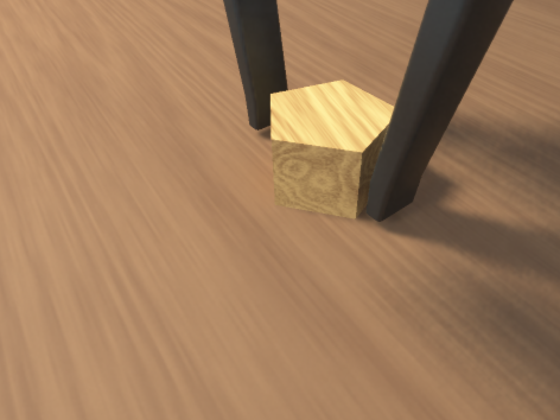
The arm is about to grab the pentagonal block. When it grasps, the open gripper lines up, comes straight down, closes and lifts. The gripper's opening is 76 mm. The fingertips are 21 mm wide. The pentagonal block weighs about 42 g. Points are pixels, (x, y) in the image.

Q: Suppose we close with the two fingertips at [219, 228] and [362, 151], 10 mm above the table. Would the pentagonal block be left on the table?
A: Yes.
